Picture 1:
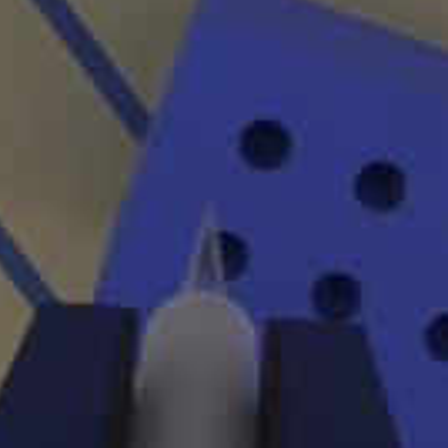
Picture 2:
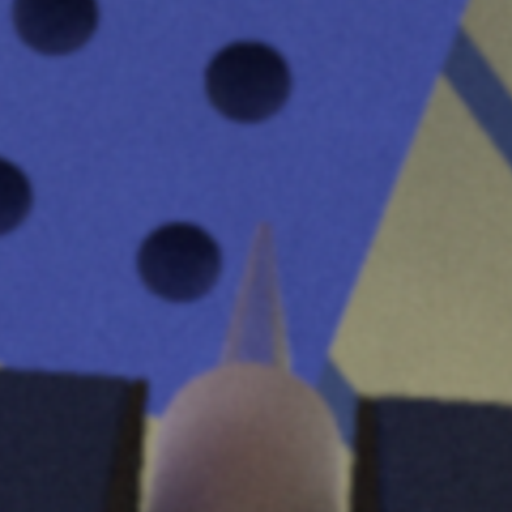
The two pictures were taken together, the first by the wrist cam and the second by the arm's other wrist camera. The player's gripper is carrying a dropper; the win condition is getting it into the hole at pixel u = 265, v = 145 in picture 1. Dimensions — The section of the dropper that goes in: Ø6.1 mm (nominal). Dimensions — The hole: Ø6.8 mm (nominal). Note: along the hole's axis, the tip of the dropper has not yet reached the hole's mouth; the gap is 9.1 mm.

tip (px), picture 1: [209, 210]
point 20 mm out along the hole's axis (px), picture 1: [266, 185]
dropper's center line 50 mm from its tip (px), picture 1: [197, 375]
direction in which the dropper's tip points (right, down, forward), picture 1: [0.01, -0.21, 0.98]
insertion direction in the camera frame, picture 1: [0.01, -0.17, 0.98]
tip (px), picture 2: [264, 228]
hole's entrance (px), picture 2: [179, 262]
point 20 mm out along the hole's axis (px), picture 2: [165, 361]
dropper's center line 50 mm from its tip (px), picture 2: [244, 501]
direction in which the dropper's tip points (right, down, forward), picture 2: [0.01, -0.21, 0.98]
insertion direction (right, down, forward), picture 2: [0.01, -0.24, 0.97]
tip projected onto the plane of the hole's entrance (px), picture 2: [266, 188]
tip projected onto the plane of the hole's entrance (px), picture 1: [211, 191]
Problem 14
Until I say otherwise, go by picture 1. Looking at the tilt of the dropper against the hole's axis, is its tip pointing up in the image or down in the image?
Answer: up
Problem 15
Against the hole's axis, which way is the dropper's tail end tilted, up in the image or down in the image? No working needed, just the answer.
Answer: down
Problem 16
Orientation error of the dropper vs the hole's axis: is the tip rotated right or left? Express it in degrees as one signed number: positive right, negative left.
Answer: 0
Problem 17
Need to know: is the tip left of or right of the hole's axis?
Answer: left
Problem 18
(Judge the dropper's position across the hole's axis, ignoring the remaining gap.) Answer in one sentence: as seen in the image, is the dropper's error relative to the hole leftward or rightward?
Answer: Its error is leftward.
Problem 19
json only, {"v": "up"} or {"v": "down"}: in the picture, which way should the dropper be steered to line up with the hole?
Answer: {"v": "up"}
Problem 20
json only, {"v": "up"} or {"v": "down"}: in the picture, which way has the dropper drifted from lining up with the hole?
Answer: {"v": "down"}
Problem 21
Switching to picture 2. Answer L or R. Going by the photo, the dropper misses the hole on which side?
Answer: R
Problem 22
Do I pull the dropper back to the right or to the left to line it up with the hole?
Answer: left
